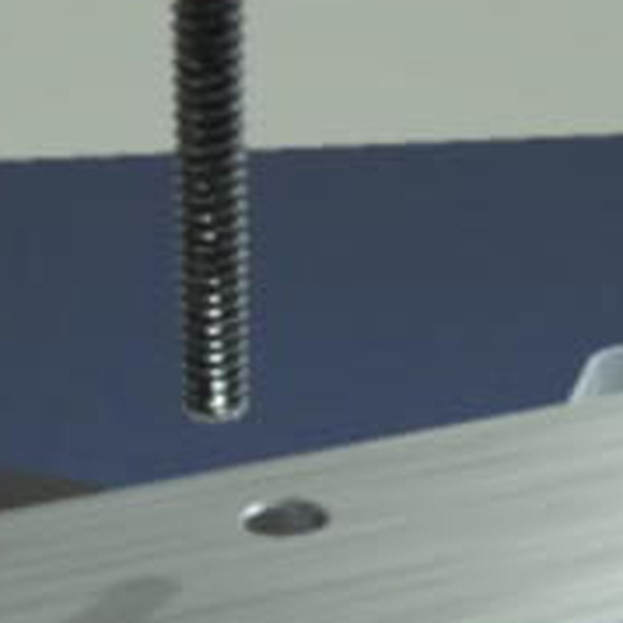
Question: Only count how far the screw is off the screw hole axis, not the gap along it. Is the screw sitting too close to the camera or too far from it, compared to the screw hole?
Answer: Too close
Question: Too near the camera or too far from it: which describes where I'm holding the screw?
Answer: Too near the camera.
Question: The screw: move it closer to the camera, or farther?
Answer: Farther
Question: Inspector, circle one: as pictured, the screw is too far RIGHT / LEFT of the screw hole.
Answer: Left
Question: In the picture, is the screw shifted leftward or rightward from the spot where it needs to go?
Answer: It's shifted leftward.
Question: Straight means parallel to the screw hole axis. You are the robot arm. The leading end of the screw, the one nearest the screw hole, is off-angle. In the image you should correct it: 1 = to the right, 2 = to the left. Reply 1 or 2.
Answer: 1
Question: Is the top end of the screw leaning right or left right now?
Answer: Right
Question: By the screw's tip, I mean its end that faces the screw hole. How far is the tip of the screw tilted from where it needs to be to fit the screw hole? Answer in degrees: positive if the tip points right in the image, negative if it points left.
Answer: -3.0°
